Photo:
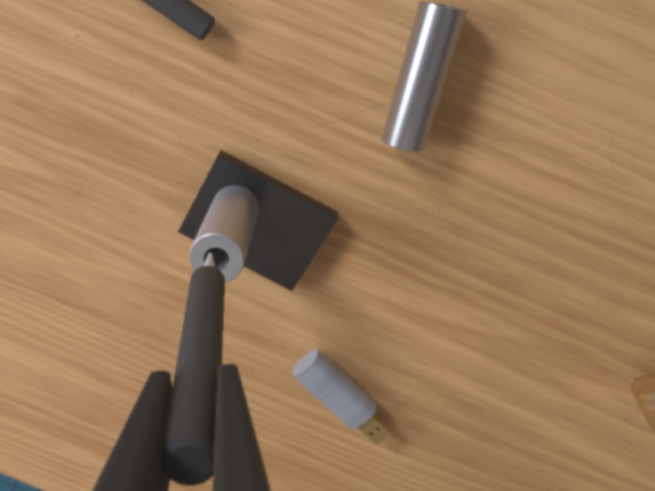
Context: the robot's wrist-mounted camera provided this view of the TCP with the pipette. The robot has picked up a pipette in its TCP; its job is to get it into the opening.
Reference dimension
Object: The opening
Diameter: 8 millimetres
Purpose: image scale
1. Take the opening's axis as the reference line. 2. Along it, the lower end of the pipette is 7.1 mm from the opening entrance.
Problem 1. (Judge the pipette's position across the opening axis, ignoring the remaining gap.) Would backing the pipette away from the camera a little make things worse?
No

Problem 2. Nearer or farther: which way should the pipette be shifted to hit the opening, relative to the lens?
Farther

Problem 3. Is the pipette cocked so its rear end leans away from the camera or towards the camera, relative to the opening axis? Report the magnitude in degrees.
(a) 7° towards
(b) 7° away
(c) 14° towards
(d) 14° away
a

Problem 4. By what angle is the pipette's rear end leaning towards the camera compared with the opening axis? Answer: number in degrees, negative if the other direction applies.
+7

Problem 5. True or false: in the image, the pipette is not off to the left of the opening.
False

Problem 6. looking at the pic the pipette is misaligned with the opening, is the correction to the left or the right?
to the right

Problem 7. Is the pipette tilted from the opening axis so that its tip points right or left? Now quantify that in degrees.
6° left
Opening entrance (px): (216, 259)
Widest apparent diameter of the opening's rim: 26 px
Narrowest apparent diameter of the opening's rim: 23 px
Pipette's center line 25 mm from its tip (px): (206, 289)
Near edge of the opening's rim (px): (220, 248)
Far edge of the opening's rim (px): (212, 270)
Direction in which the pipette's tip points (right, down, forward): [0.00, -0.27, 0.96]
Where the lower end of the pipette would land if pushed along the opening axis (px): (214, 244)
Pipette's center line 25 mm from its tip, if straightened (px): (193, 296)
